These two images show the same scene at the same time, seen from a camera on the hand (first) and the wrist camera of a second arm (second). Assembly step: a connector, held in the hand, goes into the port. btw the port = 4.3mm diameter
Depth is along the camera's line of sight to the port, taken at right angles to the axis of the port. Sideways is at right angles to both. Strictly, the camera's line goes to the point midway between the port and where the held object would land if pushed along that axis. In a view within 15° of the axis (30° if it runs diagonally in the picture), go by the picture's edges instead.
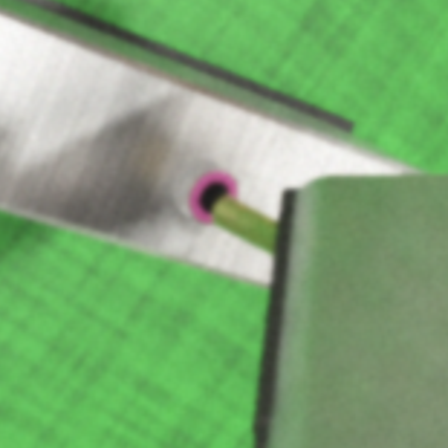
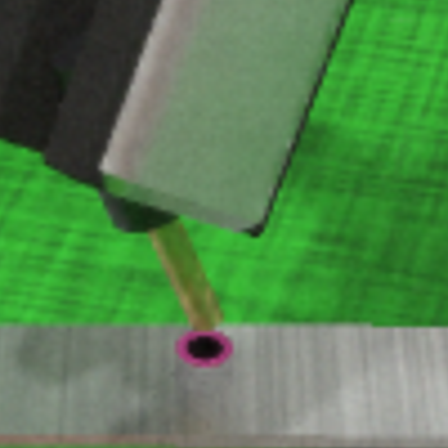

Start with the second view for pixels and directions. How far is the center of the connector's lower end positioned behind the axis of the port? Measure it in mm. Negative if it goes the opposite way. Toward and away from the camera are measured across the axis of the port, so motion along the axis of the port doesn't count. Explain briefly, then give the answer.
The second view: leading end at [209, 323], port at [204, 348]
The first view: leading end at [220, 209], port at [214, 197]
Let g be the gap along the axis, d the offset away from the second view's camera, and s the offset to the right in the second view
s ≈ 0.5 mm
In the second view it looks 2.8 mm out along the axis: 0.76 g + 0.65 d = 2.8
In the first view it looks 0.8 mm across the axis (down is positive): 0.98 d + 0.19 s = 0.8
Solving: g = 3.1 mm, d = 0.7 mm
=> +0.7

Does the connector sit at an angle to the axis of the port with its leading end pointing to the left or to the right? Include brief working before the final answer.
Leading end at [209, 323]
10 mm back along its center line: [178, 258]
If it were straight, that would be at [210, 253]
The difference has a component of 31.7 px to the left
At about 9.04 px/mm, that's 31.7 / 9.04 = 3.5 mm
Its tail end leans asin(3.5 / 10) = 20° that way, so its leading end points to the right
=> Right
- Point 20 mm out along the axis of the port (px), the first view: [299, 251]
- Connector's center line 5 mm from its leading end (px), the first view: [251, 225]
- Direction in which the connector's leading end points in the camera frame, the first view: [-0.79, -0.30, 0.54]
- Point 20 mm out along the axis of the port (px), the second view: [206, 206]
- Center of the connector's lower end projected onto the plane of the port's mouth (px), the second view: [208, 344]
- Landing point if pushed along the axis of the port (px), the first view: [208, 201]

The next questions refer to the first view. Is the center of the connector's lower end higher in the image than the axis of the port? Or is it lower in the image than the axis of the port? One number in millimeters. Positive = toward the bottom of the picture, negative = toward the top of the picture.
+0.8
